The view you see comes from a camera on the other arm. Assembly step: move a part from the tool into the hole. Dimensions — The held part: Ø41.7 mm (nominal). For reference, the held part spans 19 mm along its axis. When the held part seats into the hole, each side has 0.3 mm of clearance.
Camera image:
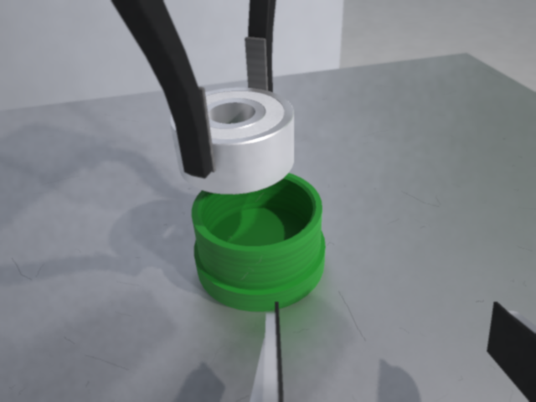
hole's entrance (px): (256, 205)
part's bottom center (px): (236, 159)
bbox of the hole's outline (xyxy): [200, 173, 313, 243]
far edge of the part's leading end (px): (235, 131)
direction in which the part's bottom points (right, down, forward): [0.04, 0.79, 0.62]
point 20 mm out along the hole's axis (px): (253, 160)
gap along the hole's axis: 17 mm
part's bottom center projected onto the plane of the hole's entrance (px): (240, 195)
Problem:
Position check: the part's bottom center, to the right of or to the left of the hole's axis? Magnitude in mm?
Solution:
6 mm left
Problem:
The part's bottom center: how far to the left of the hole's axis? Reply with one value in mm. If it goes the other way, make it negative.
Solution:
6
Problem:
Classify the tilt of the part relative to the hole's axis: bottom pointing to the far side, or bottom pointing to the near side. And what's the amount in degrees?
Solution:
0°
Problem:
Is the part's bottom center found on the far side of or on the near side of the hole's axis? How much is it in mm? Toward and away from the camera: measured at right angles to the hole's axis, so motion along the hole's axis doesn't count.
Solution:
7 mm to the far side
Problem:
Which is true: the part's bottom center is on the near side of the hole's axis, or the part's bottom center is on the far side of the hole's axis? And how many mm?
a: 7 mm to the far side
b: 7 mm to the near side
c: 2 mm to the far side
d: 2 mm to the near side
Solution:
a
